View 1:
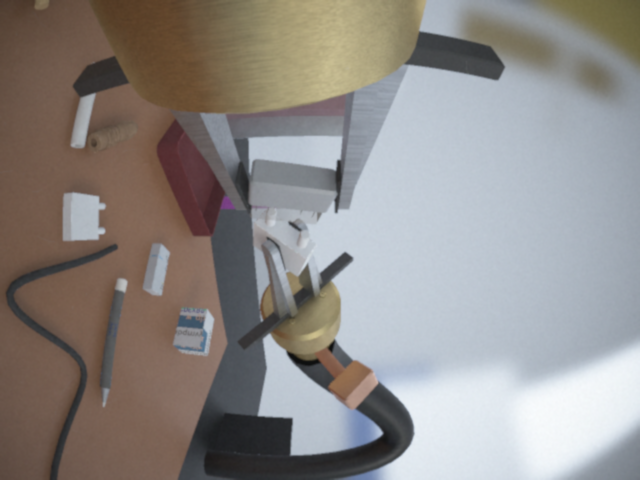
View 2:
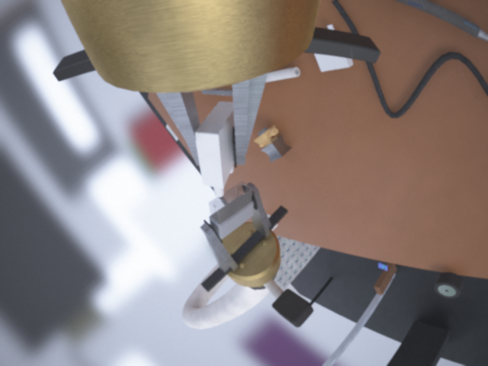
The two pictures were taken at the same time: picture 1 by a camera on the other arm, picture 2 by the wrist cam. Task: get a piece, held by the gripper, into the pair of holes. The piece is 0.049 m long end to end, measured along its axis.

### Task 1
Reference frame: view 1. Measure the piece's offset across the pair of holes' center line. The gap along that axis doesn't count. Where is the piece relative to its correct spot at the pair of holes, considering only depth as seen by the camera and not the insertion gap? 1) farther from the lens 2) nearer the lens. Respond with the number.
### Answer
1

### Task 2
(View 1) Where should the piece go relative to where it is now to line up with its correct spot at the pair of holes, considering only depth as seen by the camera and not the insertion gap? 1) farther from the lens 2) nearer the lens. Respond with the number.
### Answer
2

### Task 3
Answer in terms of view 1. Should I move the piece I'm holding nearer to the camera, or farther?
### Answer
I should move it nearer.

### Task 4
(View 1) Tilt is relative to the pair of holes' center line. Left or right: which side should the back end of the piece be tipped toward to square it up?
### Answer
Left

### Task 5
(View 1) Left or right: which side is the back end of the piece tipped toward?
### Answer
Right

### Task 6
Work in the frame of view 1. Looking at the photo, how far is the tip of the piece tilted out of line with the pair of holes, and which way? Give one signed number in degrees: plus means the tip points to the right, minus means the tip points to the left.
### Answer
-2°

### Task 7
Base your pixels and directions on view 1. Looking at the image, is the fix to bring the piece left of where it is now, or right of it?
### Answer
The fix is to bring it left.

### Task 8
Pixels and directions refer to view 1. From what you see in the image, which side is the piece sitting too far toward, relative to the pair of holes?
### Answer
The right

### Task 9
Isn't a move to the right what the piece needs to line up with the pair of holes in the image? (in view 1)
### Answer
No
